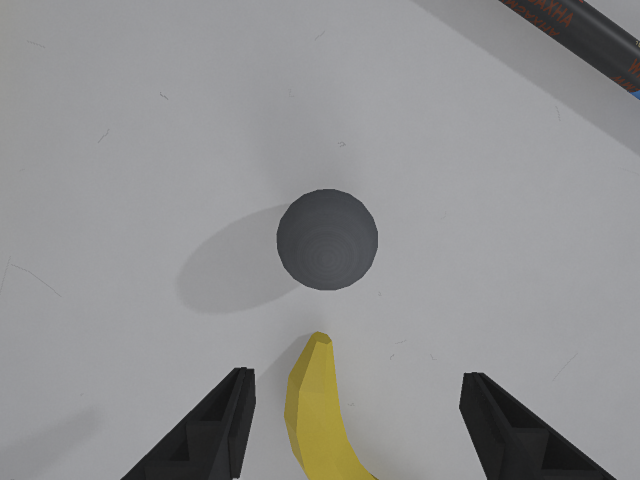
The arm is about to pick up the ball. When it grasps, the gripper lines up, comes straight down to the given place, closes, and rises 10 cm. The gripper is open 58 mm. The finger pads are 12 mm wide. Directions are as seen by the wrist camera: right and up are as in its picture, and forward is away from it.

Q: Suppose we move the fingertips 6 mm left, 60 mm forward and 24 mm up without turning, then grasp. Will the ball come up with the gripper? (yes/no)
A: no

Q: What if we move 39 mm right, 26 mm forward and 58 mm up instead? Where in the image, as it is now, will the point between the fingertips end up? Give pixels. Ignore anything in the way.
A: (465, 192)

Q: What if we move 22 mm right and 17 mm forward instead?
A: (422, 370)

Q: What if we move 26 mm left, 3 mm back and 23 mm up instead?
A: (266, 307)

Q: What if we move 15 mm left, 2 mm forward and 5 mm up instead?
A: (305, 369)

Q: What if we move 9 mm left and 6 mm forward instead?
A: (325, 381)

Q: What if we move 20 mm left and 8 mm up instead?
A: (288, 358)

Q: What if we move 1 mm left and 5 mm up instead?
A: (355, 369)
